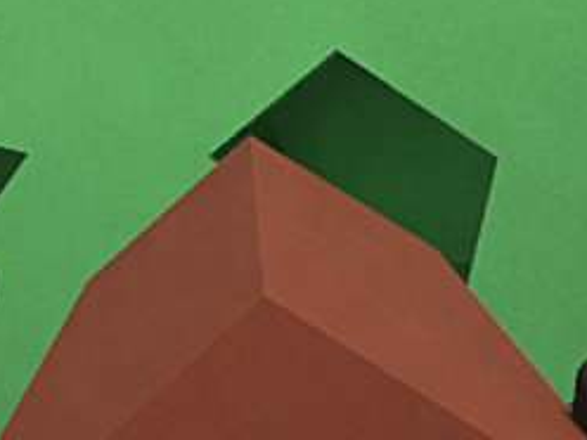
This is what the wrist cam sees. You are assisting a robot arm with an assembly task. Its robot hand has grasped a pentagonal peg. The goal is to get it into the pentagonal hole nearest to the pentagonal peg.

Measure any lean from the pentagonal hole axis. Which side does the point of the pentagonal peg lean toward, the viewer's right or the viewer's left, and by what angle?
The viewer's left, 19°
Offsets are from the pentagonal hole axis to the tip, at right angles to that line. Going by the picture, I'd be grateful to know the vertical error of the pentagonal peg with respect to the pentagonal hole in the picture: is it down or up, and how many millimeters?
Down, 1.4 mm
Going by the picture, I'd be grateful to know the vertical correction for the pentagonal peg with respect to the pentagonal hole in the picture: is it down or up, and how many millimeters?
Up, 1.4 mm
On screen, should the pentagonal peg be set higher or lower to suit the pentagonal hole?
higher
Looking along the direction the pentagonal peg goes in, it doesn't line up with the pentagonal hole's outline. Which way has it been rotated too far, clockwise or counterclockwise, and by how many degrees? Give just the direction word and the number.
counterclockwise 2
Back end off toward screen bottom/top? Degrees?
Toward screen top, 8°
